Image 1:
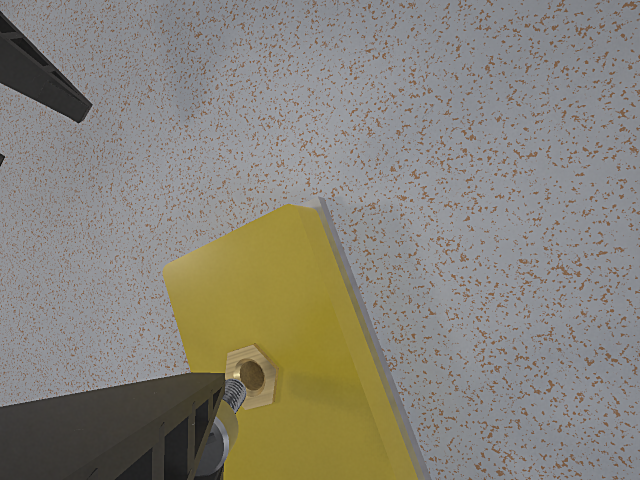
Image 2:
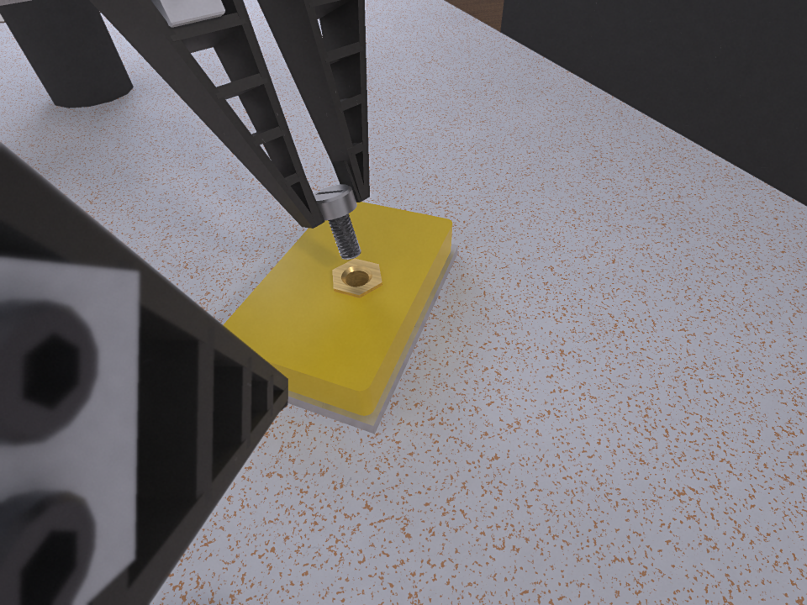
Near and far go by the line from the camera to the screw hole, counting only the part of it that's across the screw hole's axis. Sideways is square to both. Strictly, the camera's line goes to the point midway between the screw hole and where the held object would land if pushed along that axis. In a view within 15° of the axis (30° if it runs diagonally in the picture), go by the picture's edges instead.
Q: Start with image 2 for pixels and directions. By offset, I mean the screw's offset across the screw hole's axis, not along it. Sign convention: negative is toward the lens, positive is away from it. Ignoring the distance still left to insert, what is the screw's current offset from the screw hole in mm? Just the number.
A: 2
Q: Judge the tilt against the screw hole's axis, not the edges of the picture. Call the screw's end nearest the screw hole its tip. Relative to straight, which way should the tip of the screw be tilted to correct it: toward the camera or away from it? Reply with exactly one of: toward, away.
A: away
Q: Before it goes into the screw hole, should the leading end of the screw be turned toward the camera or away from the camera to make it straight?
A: away
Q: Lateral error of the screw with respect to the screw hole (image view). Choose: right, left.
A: Left
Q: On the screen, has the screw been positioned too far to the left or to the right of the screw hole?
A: It has been positioned too far to the left.
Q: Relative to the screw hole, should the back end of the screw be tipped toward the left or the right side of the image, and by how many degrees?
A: Toward the right side, 10 degrees
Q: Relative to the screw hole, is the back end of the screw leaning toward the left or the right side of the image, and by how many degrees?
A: Toward the left side, 10 degrees
